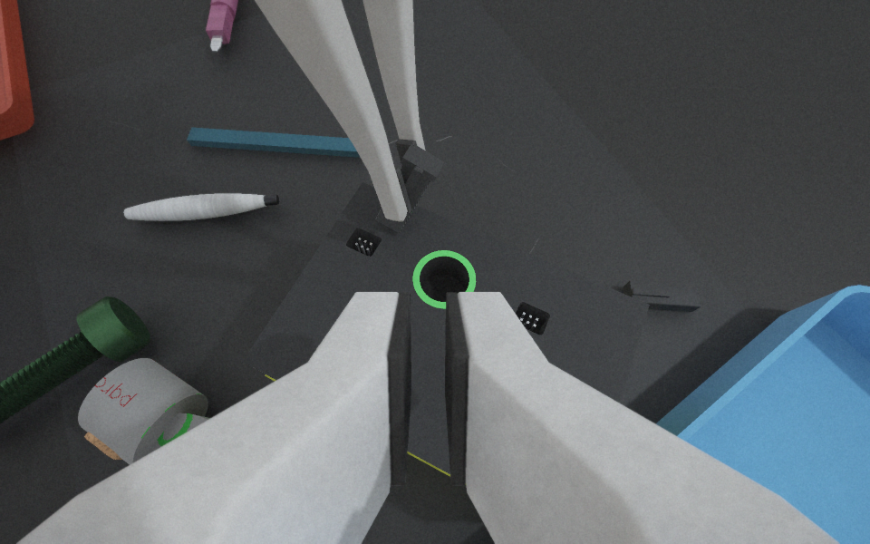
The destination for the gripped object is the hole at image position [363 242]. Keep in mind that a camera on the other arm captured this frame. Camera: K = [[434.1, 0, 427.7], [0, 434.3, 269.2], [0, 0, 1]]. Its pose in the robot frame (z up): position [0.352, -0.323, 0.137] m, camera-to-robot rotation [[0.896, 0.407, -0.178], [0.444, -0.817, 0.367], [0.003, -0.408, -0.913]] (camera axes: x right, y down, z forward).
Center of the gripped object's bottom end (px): (390, 220)
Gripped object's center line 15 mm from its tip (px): (408, 189)
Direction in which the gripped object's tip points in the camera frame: [-0.39, 0.50, 0.77]
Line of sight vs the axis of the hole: 29 deg
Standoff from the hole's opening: 2.0 mm
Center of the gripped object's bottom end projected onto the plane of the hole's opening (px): (391, 223)
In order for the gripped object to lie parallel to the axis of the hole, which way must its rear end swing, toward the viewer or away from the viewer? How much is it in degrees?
Toward, 3 deg
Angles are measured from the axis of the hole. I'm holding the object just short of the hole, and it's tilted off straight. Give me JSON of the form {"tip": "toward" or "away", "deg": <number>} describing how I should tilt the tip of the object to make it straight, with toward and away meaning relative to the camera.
{"tip": "away", "deg": 3}
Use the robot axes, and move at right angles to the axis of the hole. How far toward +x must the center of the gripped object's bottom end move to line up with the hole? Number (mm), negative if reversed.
-4.5
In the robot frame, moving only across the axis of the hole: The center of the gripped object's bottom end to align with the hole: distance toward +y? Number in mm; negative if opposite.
-9.5
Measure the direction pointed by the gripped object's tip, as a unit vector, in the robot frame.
[-0.28, -0.30, -0.91]
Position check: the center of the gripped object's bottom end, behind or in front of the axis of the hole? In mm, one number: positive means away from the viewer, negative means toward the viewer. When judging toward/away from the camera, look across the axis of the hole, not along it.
4.5
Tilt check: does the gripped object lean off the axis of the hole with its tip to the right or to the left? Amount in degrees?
Left, 24 deg
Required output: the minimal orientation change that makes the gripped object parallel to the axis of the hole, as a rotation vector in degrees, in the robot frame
[17, -17, 0]
